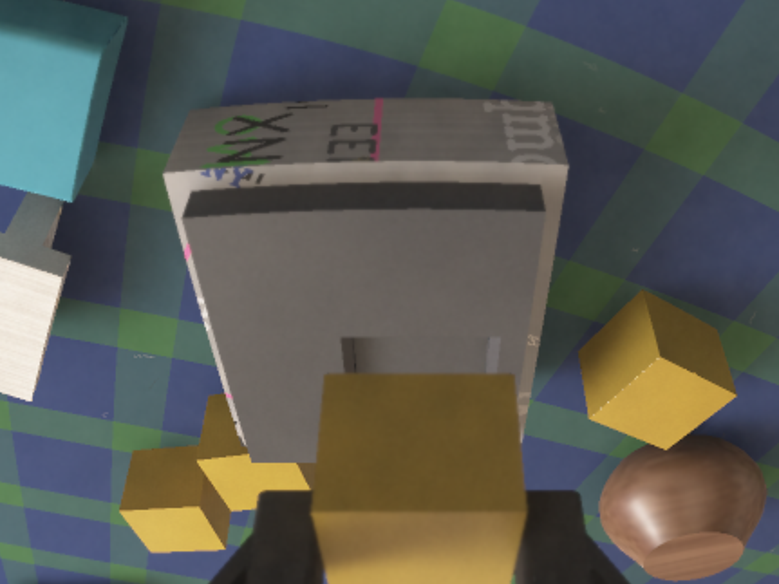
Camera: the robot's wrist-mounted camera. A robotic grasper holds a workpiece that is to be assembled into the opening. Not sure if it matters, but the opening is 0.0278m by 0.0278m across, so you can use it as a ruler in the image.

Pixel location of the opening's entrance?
(420,388)

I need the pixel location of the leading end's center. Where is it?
(419,430)

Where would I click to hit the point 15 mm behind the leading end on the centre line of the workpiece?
(419,514)

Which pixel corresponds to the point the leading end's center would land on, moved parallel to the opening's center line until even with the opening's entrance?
(419,273)

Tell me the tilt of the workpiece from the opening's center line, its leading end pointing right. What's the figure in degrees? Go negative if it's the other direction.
0

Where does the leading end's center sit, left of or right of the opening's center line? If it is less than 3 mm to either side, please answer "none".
none

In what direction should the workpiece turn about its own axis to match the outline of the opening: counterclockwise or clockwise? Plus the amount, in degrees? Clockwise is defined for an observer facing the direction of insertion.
0°

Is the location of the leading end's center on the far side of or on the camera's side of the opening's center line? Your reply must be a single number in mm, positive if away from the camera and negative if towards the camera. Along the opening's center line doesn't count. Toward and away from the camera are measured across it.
-32.6
